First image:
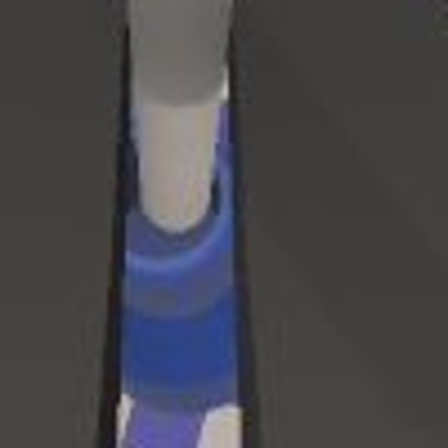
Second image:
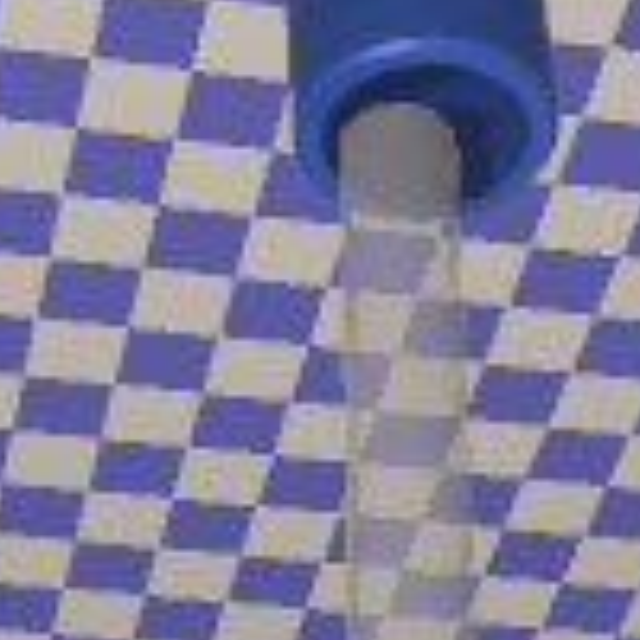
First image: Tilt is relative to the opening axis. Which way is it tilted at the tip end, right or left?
left

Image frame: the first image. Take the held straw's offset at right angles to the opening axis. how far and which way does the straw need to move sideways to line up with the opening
1.4 mm left
